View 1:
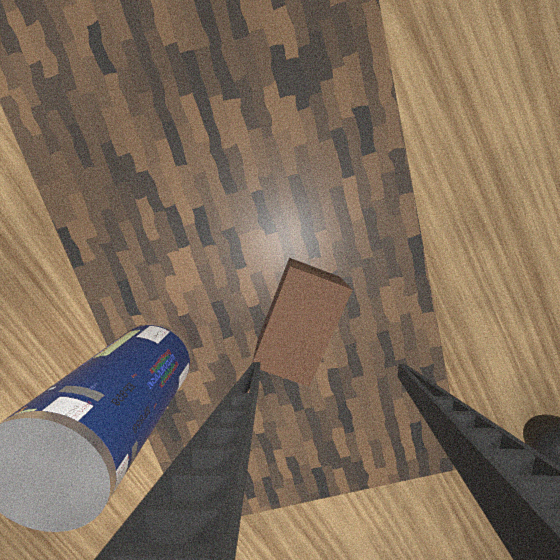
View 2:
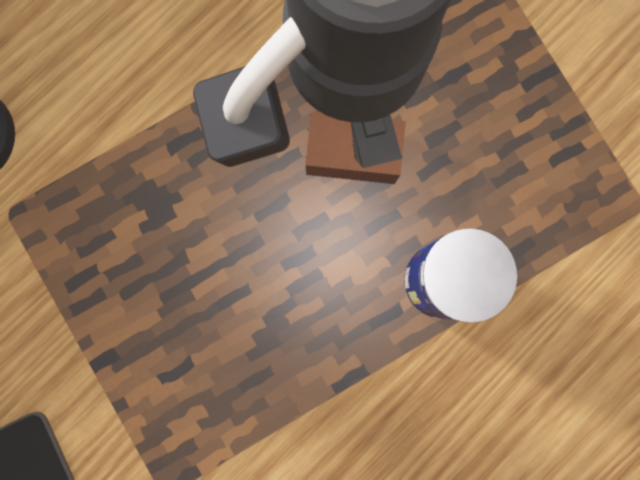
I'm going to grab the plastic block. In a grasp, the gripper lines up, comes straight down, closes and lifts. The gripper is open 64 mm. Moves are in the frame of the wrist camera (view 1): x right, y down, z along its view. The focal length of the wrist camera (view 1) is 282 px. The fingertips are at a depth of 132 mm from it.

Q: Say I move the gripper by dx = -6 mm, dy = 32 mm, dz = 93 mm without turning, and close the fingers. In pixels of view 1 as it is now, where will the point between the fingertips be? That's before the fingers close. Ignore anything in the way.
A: [300, 371]

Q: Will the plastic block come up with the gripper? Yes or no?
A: No

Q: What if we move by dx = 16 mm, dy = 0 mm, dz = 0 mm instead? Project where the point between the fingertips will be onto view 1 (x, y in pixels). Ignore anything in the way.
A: [362, 369]

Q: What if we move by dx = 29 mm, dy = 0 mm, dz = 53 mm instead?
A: [359, 343]

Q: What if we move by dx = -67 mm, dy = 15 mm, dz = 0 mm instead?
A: [185, 401]

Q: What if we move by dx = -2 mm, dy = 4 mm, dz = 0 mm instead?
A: [325, 376]

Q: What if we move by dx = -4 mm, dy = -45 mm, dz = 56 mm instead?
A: [308, 274]

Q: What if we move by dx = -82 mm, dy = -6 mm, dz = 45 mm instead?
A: [184, 337]

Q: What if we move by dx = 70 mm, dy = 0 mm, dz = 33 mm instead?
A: [438, 351]

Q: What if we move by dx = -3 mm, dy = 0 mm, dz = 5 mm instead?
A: [320, 365]
